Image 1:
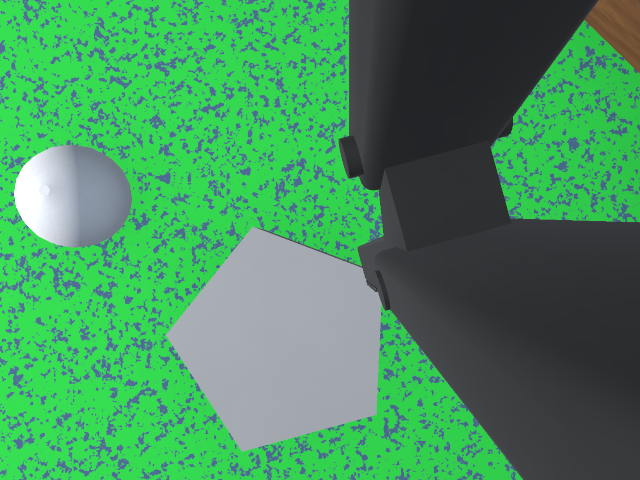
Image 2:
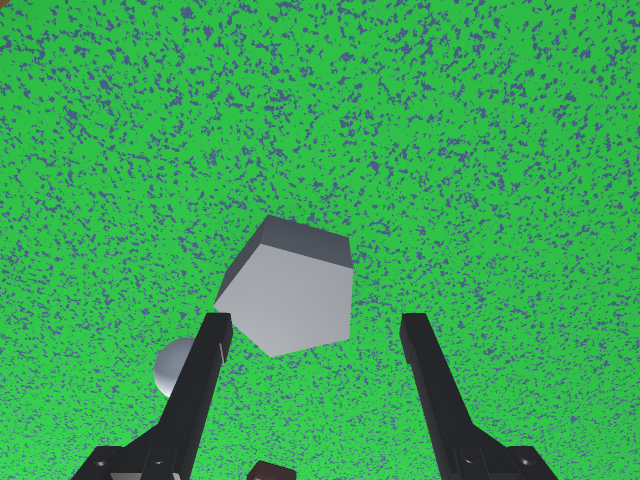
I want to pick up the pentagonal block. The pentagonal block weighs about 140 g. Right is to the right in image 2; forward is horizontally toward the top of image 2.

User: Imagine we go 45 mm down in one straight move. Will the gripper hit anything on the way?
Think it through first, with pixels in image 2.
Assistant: Path of the gripper's tip: (316, 323) to (316, 261)
Height above the table: 88 mm to 43 mm
Nothing is in the way.
Answer: No
